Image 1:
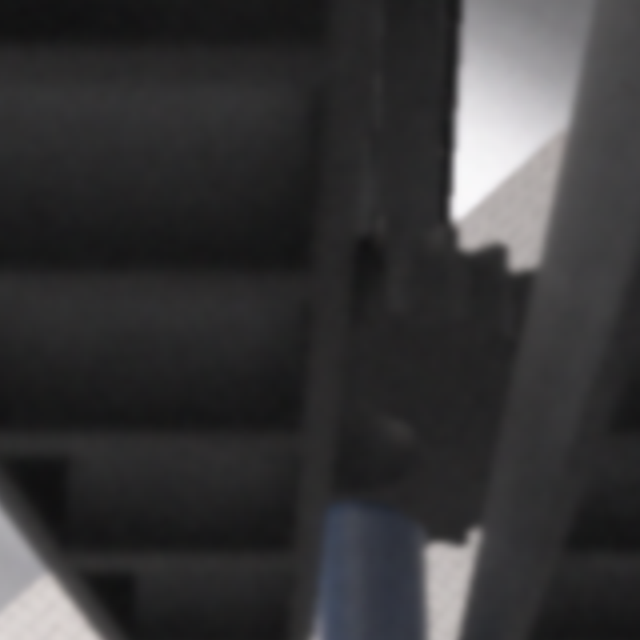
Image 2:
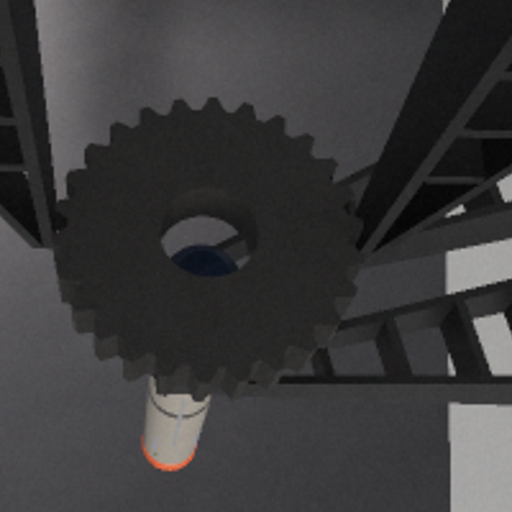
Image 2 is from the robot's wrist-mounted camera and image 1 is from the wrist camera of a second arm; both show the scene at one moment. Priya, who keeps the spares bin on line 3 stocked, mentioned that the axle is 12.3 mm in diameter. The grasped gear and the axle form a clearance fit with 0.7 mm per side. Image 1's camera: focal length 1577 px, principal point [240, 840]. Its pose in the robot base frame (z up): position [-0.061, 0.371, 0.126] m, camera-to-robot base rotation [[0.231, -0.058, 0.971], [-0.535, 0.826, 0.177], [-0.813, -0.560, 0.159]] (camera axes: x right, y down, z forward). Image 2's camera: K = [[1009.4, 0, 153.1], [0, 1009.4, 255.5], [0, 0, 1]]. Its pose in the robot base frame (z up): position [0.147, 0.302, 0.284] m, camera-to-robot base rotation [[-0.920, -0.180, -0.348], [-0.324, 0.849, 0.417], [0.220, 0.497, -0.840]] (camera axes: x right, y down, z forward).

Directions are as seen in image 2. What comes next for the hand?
It's lined up and straight, so guide it straight on.

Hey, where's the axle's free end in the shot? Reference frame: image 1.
[358, 524]

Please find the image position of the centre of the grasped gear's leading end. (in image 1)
[353, 455]

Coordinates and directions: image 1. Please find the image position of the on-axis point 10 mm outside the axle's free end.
[356, 431]

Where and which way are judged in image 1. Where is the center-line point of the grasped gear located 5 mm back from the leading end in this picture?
[352, 410]

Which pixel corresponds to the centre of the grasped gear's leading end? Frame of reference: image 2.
[203, 258]

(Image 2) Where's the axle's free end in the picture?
[203, 275]

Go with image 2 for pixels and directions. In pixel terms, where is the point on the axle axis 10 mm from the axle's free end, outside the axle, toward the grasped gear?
[208, 249]

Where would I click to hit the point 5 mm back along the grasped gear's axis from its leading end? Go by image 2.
[206, 244]

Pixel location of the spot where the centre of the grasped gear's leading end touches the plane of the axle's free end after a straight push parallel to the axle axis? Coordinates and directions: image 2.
[199, 277]

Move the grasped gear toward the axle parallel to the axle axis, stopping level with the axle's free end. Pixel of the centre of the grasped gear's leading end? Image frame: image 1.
[355, 528]

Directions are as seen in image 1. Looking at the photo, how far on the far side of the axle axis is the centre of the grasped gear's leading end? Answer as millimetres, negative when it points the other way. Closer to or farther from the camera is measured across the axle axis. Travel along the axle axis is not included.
0.6

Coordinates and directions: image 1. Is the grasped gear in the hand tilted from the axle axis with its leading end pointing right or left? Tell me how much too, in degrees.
0 deg
